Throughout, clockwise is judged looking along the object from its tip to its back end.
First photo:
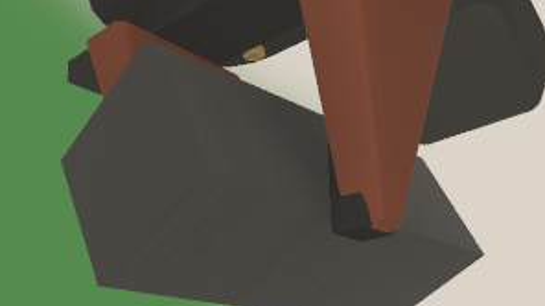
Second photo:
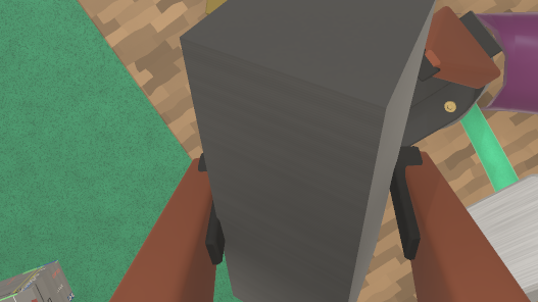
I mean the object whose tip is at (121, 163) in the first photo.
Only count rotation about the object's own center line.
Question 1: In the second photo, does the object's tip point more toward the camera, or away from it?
Away
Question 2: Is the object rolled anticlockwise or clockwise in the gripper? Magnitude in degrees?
27° anticlockwise
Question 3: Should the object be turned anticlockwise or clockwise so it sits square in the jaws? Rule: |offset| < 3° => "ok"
Clockwise
